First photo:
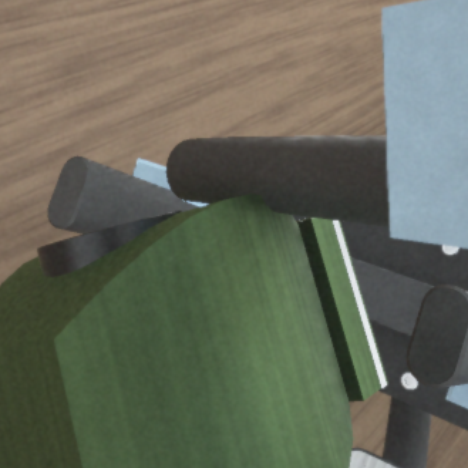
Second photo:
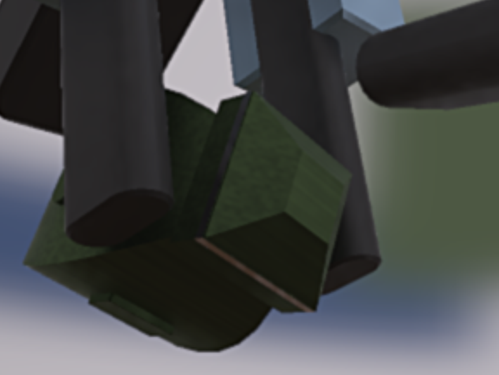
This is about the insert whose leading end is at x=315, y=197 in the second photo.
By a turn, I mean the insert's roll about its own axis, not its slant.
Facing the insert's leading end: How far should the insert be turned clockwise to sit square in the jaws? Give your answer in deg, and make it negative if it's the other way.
-15
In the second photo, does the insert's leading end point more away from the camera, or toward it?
Toward
